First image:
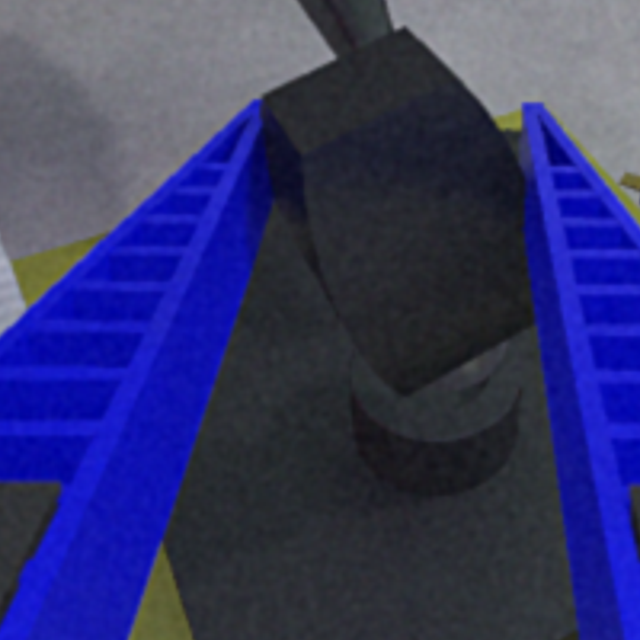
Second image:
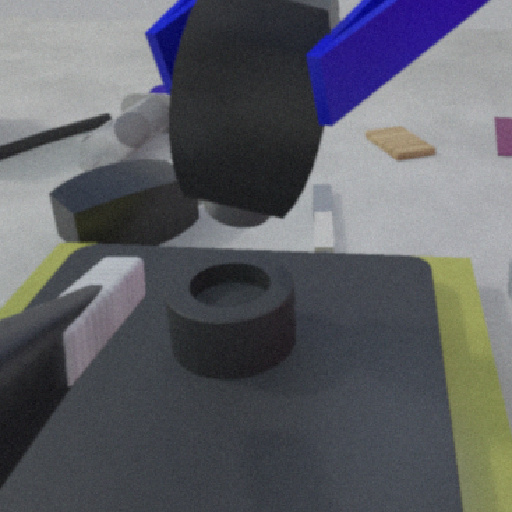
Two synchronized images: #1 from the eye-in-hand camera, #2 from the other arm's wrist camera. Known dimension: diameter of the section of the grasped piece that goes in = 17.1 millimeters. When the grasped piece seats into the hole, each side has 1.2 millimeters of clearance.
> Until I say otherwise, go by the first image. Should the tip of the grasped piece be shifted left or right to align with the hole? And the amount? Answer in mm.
left, 3.5 mm
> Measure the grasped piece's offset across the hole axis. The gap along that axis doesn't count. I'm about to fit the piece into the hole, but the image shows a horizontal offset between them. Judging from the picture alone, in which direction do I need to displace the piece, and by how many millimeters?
Left, 3.5 mm.
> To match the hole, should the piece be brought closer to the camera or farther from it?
Farther
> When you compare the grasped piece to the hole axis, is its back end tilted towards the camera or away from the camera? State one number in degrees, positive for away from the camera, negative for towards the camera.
1
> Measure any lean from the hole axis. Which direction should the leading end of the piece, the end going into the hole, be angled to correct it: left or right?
left
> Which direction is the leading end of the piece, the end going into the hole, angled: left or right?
right
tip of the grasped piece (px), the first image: [456, 350]
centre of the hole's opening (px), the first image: [435, 366]
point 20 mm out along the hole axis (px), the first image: [436, 288]
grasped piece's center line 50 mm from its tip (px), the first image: [365, 110]
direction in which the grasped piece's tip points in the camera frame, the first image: [0.24, 0.77, 0.59]
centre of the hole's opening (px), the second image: [229, 283]
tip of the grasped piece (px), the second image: [238, 207]
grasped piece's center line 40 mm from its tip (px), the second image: [264, 51]
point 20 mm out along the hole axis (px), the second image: [223, 208]
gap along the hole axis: 15.5 mm
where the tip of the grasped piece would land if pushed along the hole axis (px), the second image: [242, 262]
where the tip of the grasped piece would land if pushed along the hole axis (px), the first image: [455, 410]
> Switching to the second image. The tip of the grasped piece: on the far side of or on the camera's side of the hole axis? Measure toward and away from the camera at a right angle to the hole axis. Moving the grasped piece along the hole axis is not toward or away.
far side
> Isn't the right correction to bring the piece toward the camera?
Yes
